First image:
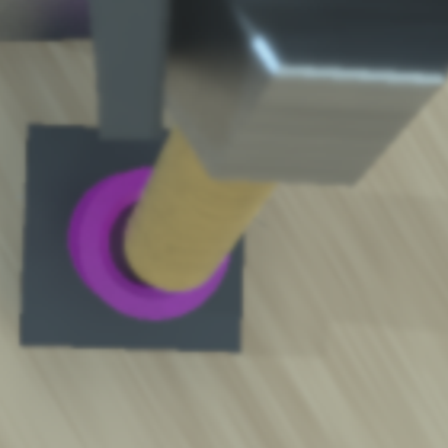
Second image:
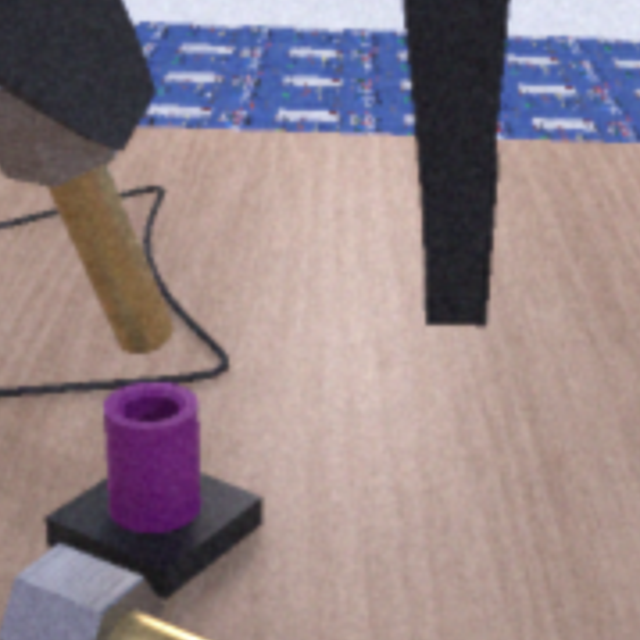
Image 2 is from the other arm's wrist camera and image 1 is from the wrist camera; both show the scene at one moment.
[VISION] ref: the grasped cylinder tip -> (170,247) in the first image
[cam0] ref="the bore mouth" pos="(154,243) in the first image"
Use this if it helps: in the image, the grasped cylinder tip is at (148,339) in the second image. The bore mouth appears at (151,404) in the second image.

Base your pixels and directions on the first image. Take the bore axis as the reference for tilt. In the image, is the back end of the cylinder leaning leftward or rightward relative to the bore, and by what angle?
Rightward, 4.0°
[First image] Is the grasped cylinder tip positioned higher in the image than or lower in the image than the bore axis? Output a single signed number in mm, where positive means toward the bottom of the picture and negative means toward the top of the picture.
0.1
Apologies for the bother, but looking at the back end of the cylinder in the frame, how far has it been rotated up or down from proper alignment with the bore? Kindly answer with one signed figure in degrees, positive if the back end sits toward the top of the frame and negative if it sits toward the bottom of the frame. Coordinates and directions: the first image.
+20.6°
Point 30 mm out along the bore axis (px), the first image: (182,250)
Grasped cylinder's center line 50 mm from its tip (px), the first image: (263,91)
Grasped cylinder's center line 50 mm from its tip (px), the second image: (73,167)
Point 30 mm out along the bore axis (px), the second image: (146,291)
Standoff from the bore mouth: 17.6 mm
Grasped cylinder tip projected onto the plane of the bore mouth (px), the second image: (150,404)
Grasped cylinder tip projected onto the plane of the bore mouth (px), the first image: (155,243)
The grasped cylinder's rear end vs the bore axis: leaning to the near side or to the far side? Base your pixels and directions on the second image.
Near side
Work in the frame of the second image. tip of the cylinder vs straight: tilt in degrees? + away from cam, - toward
+13.5°
